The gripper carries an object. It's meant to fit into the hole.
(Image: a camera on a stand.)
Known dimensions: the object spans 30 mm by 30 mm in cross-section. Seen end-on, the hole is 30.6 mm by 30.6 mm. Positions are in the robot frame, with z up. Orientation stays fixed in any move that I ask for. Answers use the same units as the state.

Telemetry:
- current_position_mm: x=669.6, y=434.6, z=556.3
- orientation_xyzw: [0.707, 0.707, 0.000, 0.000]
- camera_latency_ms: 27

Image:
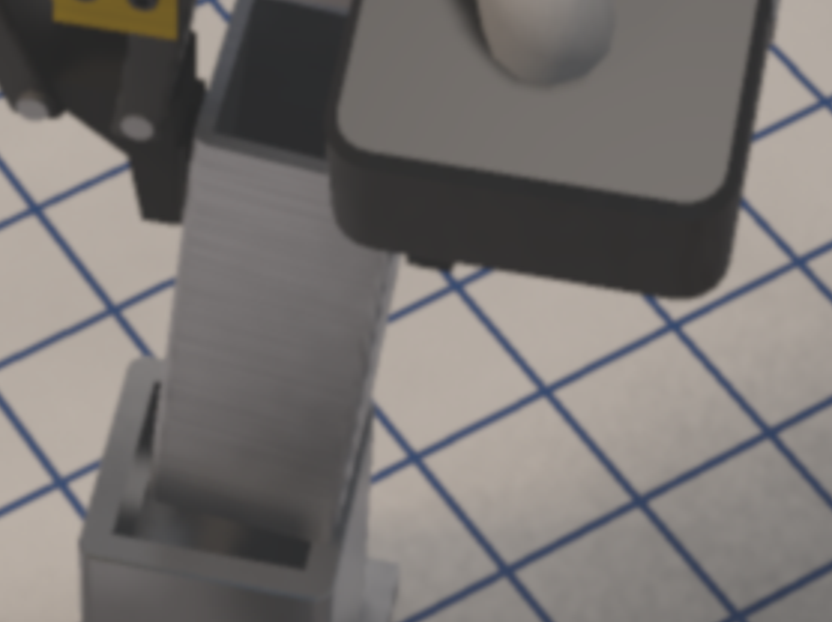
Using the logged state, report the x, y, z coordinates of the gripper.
x=669.6, y=434.6, z=556.3

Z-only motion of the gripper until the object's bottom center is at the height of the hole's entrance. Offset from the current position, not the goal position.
x=0.0, y=0.0, z=-2.4

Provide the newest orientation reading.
[0.707, 0.707, 0.000, 0.000]
